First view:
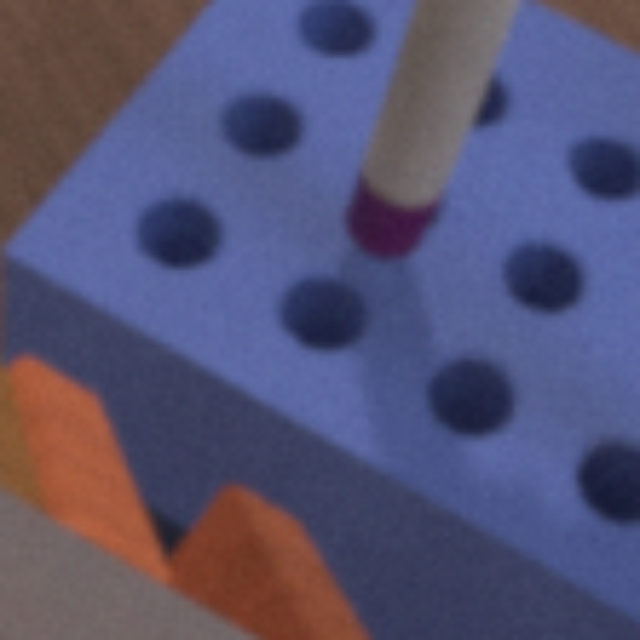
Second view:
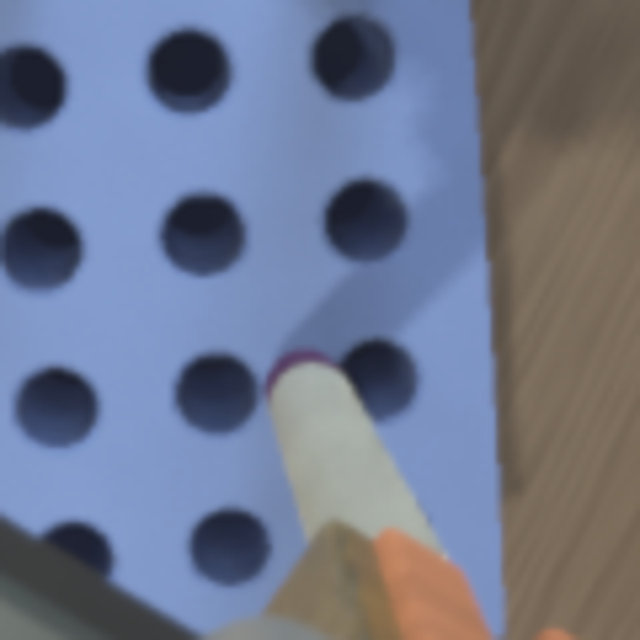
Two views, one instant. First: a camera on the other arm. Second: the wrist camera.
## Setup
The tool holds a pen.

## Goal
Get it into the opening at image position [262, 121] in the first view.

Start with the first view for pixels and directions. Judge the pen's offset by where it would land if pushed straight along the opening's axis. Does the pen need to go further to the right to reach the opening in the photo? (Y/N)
N
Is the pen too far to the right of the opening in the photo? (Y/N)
Y
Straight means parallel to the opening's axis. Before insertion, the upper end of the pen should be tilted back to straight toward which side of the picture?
Left
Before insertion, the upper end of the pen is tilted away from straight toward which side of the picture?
Right
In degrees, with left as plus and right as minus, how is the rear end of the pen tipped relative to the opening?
-2°
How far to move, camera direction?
17.6 mm away from the camera.
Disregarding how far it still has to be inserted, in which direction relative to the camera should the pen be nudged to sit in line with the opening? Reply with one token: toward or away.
away
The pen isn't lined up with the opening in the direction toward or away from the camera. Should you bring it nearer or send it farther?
Farther
